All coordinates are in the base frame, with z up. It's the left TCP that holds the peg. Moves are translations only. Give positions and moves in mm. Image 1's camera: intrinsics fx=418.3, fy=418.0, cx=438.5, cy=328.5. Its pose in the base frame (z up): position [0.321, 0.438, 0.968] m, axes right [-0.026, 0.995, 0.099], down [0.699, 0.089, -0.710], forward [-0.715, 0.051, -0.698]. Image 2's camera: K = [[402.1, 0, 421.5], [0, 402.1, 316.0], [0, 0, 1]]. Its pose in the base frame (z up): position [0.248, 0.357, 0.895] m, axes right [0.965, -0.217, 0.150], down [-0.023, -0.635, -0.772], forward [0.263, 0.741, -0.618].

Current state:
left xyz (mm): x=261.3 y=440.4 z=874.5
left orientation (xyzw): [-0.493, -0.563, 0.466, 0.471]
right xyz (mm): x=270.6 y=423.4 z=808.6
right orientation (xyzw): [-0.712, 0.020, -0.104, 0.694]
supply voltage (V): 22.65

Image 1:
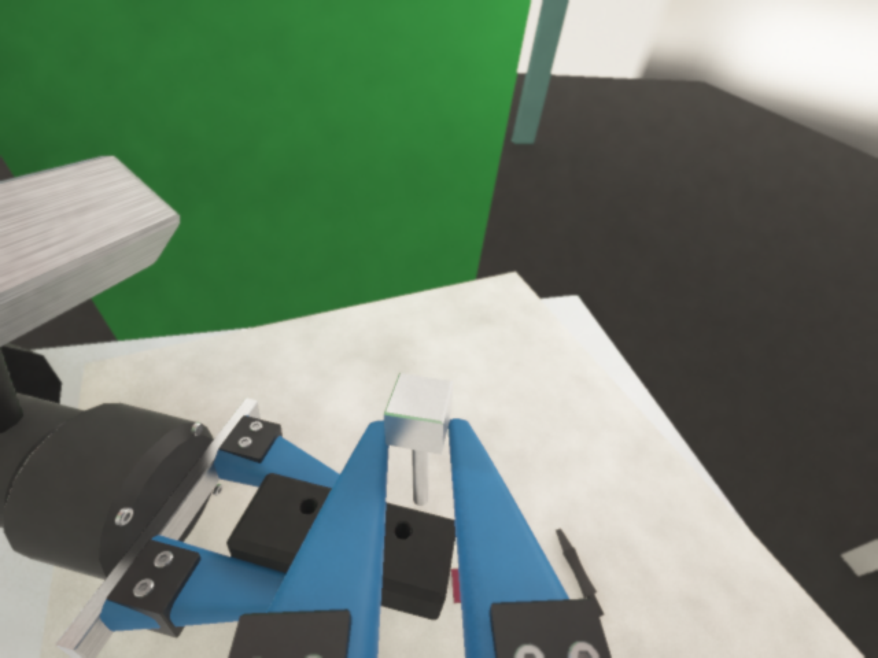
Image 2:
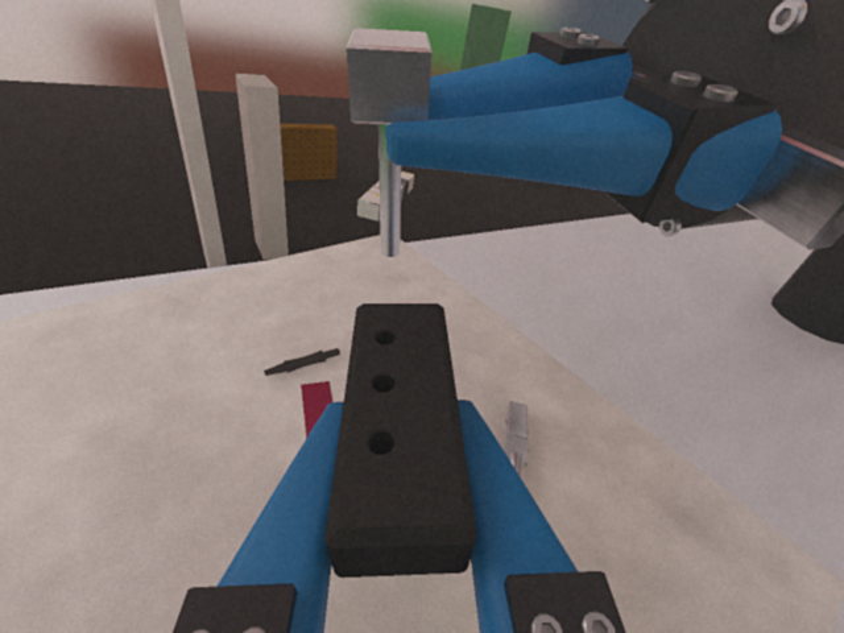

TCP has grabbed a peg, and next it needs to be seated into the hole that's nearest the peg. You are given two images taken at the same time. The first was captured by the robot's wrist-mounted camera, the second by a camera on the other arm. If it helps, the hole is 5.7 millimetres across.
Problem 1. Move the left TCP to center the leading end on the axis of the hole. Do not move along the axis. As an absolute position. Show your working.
Now at x=261.3 y=440.4 z=874.5
Move by x=-2.3 y=-3.5 z=-0.2
x: 261.3 - 2.3 = 259.0
y: 440.4 - 3.5 = 436.9
z: 874.5 - 0.2 = 874.3
So: x=259.0 y=436.9 z=874.3
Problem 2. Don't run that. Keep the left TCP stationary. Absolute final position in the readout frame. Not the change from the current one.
x=261.3 y=440.4 z=874.5
